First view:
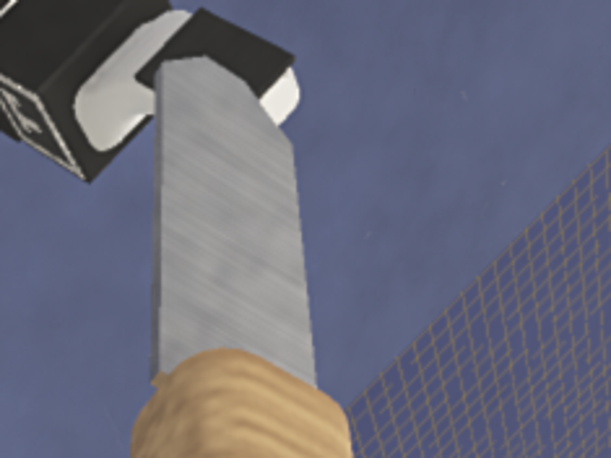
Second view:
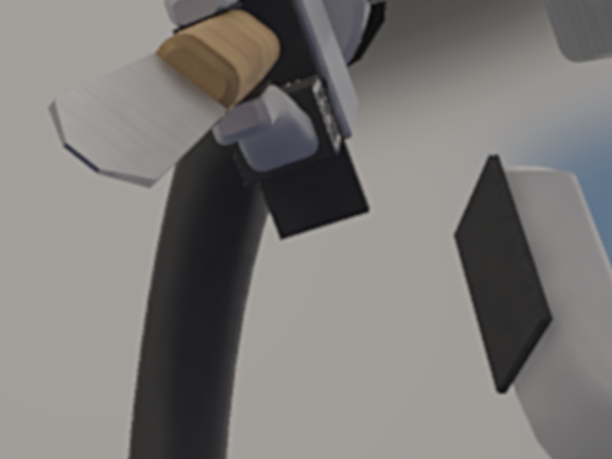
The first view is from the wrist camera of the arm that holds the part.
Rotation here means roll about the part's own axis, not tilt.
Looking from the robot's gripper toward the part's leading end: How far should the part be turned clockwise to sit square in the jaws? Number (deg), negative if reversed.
-32

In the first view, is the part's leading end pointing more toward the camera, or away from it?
Away

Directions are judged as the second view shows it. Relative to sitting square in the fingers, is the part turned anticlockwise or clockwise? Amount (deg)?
32° anticlockwise

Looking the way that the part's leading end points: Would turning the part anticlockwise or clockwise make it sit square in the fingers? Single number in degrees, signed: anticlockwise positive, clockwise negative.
+32
